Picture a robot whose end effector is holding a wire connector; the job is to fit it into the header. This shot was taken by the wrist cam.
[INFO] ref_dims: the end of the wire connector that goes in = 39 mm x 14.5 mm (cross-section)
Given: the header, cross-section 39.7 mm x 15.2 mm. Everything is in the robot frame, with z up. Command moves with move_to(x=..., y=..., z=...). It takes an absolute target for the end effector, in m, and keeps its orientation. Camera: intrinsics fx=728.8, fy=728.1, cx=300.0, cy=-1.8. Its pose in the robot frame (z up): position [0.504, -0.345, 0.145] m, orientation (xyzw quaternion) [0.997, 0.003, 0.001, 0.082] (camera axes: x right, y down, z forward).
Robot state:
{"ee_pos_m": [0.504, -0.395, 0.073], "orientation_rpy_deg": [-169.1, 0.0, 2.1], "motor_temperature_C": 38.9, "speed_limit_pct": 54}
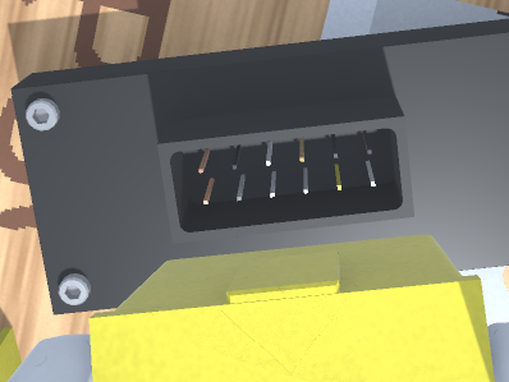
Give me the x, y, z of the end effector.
[0.504, -0.395, 0.073]

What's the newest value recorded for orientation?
[-169.1, 0.0, 2.1]

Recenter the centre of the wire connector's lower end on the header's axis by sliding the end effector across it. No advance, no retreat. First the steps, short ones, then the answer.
Now at [0.504, -0.395, 0.073]
Move by [-0.003, 0.006, 0.000]
x: 0.504 - 0.003 = 0.501
y: -0.395 + 0.006 = -0.389
z: 0.073 + 0.000 = 0.073
Answer: move_to(x=0.501, y=-0.389, z=0.073)
